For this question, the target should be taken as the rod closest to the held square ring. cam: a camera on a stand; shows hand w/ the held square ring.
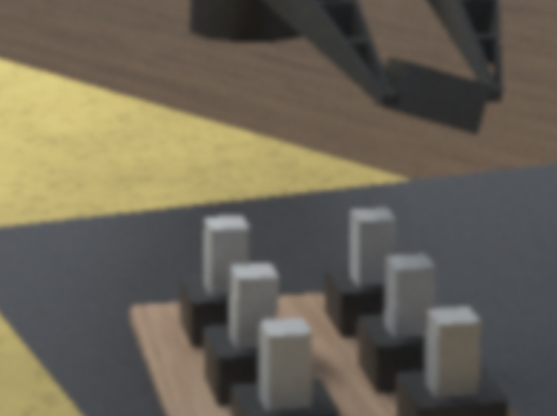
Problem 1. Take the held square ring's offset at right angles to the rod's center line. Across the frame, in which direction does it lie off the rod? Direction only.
right

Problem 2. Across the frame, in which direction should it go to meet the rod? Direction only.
left

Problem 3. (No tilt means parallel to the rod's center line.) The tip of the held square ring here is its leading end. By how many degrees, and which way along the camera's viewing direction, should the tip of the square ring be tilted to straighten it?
15° away from the camera

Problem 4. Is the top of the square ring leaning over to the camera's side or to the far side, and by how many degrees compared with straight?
To the far side, 15 degrees.

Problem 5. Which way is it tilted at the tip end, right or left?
left

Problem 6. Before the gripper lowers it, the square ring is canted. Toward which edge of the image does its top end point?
Right

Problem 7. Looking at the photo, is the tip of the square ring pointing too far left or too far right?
It's pointing too far left.
